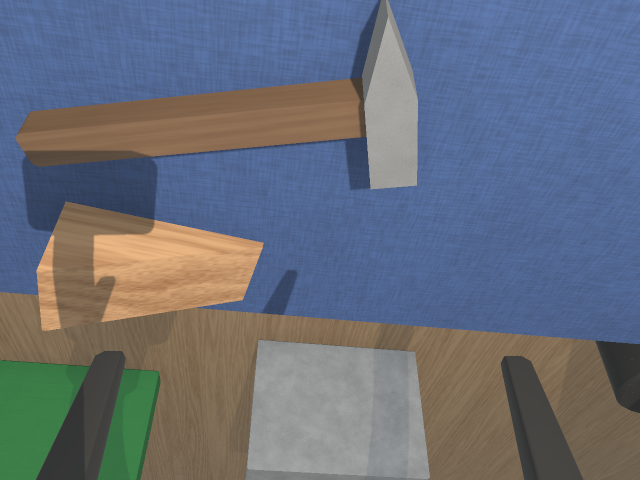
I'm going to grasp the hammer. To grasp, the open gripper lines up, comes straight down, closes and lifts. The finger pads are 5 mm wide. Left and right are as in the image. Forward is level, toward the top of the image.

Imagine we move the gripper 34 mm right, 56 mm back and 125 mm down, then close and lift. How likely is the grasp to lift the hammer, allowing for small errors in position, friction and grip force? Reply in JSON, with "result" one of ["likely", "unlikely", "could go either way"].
{"result": "unlikely"}
